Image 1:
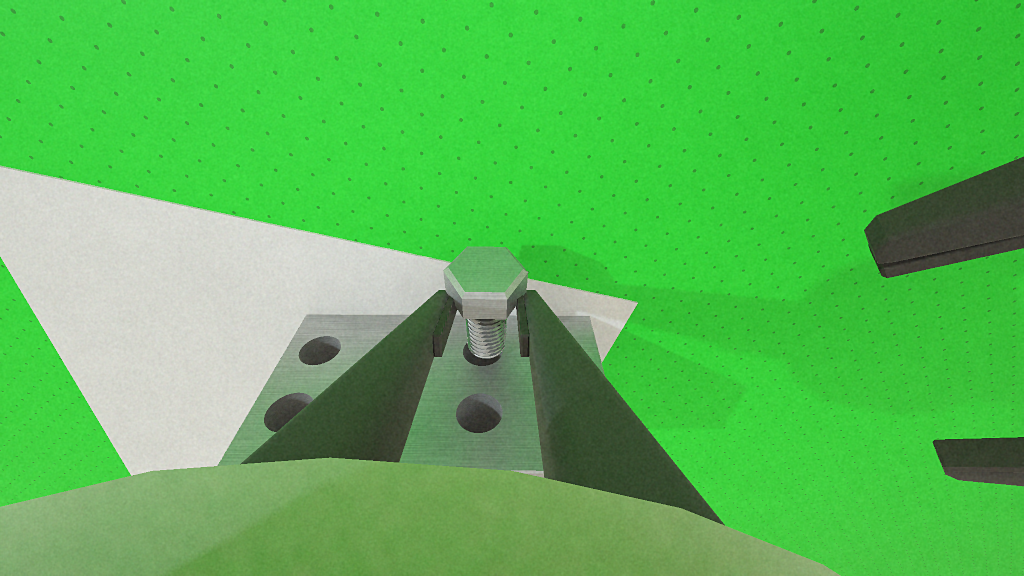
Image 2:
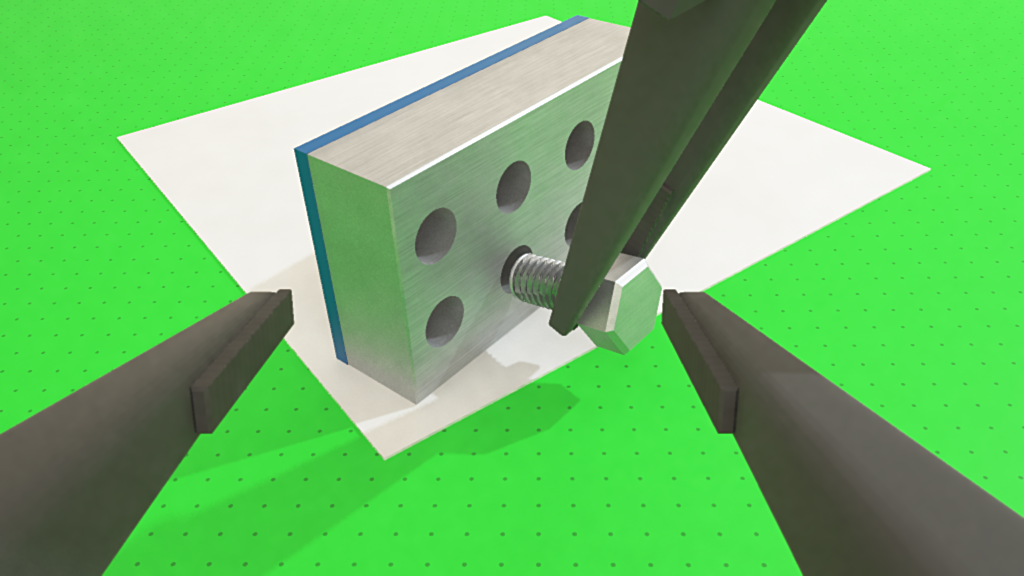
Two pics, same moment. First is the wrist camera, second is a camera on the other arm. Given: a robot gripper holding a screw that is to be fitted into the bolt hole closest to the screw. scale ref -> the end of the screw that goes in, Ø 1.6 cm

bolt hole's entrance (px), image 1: x=482, y=350
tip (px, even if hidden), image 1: x=486, y=343
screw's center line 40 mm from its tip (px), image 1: x=485, y=276
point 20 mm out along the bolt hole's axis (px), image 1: x=481, y=315
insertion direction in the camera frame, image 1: [-0.01, 0.79, 0.61]
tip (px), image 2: x=524, y=276
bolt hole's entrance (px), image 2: x=517, y=269
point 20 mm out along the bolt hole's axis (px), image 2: x=566, y=291
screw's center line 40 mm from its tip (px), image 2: x=627, y=305
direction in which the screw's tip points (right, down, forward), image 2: [-0.74, -0.22, 0.63]
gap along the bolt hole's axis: 4 mm
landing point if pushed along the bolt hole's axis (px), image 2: x=513, y=271
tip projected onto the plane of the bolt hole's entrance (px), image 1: x=486, y=350

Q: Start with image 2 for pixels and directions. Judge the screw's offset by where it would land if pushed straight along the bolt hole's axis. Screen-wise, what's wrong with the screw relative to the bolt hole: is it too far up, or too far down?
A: It's too far down on the screen.

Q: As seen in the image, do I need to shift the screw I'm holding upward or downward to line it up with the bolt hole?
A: upward

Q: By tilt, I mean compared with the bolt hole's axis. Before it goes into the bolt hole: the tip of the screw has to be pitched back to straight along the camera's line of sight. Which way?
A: Toward the lens

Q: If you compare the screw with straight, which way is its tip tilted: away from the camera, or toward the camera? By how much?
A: Away from the camera, 7 degrees

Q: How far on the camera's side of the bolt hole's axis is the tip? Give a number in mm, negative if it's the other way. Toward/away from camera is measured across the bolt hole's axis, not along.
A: 1

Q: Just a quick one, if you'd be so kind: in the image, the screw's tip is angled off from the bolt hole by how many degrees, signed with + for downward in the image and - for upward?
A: +6°

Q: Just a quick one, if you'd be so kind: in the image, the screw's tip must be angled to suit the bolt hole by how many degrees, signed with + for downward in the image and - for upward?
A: -6°
